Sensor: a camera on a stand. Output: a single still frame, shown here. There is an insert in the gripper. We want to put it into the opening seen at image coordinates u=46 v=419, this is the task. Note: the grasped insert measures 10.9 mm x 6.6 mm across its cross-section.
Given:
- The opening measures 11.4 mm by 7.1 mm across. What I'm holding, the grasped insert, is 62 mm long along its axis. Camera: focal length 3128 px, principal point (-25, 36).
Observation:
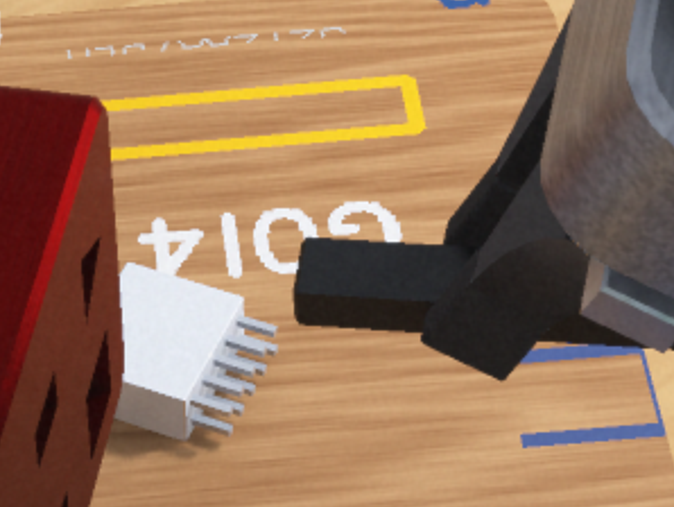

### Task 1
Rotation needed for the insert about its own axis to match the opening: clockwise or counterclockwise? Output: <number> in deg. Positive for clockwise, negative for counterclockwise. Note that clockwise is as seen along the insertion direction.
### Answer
0
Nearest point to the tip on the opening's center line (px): (242, 446)
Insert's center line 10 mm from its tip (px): (368, 284)
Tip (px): (298, 280)
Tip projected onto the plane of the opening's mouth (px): (118, 258)
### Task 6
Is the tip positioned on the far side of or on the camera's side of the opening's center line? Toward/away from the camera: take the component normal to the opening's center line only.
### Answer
Far side
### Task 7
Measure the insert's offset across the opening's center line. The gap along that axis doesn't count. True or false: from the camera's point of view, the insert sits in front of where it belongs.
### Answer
False
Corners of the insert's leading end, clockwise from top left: (301, 243), (303, 268), (294, 317), (292, 292)
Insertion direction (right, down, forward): [-0.97, -0.10, 0.23]
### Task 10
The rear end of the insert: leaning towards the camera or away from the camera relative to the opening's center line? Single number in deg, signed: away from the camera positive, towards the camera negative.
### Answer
-1
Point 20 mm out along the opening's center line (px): (197, 439)
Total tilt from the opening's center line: 3°
